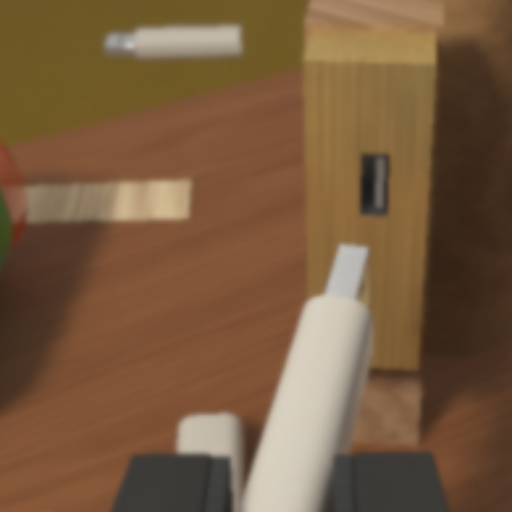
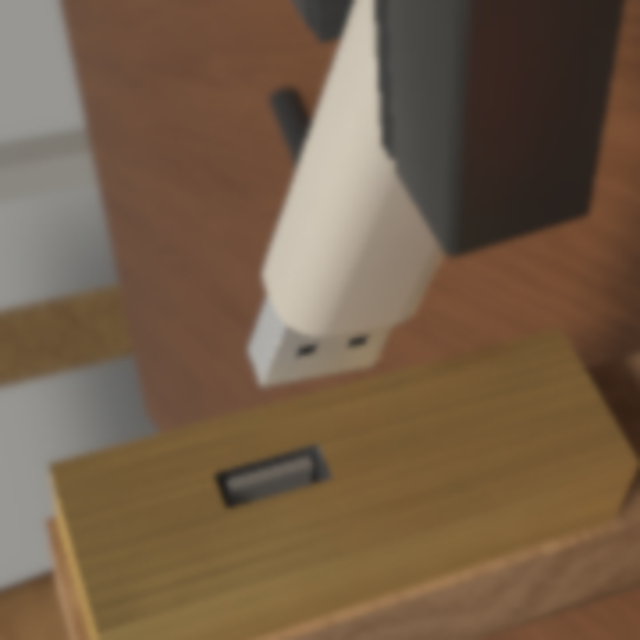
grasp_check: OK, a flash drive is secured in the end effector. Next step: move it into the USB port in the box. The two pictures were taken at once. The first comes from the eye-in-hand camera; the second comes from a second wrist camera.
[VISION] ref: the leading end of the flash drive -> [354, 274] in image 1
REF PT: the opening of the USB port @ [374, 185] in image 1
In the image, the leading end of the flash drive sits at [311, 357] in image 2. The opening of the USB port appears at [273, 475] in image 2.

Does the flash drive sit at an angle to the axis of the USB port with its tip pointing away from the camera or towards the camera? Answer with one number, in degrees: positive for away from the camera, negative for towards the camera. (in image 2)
+3
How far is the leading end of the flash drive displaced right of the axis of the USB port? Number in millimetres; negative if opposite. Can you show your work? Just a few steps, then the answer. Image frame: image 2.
Tip at [311, 357], USB port at [273, 475]
Gap along the axis ≈ 23.4 mm
Pushed straight in, it lands at [299, 483]
Its miss has a component of 26.7 px right
Scale that way ≈ 9.01 px/mm
Offset = 26.7 / 9.01 = 3.0 mm
So: +3.0
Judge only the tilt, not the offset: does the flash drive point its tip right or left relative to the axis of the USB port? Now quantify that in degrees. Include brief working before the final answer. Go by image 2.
Tip at [311, 357]
20 mm back along its center line: [363, 236]
If it were straight, that would be at [324, 220]
The difference has a component of 39.2 px right
At about 11.47 px/mm, that's 39.2 / 11.47 = 3.4 mm
Its tail end leans asin(3.4 / 20) = 10° that way, so its tip points left
So: Left, 10 deg
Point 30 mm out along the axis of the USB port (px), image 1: [364, 286]
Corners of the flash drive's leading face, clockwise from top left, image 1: [339, 243], [369, 246], [368, 303], [341, 300]
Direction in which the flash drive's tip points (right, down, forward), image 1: [0.20, -0.65, 0.74]
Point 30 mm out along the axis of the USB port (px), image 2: [284, 307]
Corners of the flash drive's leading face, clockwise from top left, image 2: [247, 348], [359, 329], [374, 366], [261, 387]
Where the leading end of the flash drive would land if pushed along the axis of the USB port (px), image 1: [363, 196]
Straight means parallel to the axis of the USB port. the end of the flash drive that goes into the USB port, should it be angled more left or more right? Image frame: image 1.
left
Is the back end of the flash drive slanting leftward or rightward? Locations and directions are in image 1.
It slants leftward.
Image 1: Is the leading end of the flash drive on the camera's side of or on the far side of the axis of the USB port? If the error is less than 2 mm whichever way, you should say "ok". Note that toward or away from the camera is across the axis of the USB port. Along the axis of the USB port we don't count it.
Far side
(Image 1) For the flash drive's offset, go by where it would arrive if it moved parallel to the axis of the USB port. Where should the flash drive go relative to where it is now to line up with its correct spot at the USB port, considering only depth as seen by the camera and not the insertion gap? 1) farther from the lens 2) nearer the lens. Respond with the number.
2
